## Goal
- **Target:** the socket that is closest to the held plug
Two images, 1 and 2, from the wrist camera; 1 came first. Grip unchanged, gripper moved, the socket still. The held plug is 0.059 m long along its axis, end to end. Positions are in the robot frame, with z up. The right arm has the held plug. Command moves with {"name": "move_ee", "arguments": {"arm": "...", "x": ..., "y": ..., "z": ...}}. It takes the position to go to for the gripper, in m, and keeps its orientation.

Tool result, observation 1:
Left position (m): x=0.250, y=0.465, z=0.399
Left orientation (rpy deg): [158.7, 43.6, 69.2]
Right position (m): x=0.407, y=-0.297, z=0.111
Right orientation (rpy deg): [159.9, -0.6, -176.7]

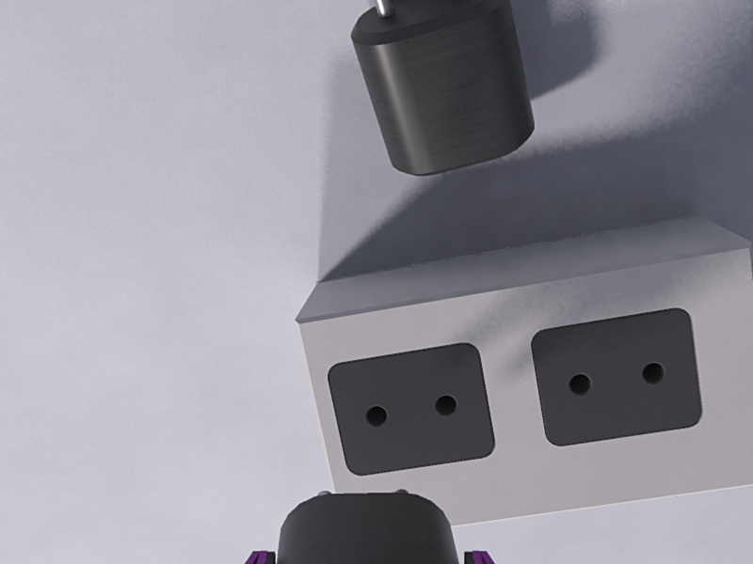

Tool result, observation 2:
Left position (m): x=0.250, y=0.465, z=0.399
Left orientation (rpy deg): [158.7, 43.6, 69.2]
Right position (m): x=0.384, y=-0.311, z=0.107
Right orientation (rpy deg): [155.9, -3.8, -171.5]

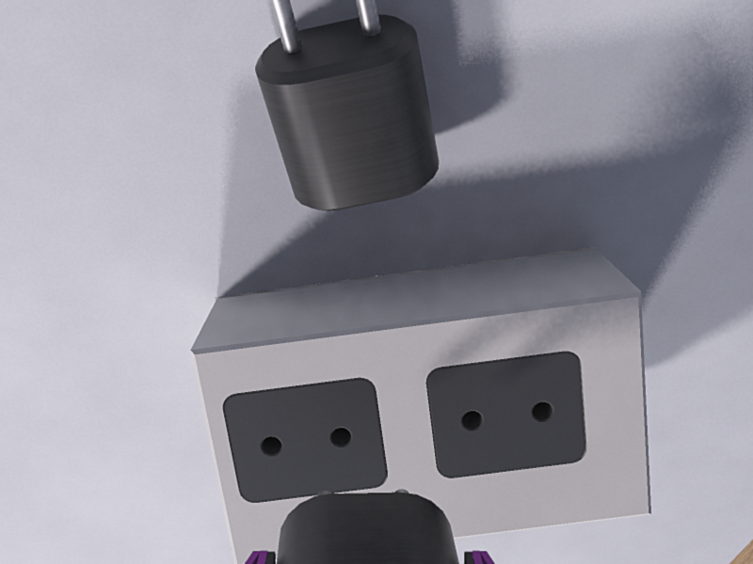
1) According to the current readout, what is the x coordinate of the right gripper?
0.384 m
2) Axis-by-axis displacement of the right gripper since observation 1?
x=-0.023, y=-0.014, z=-0.004
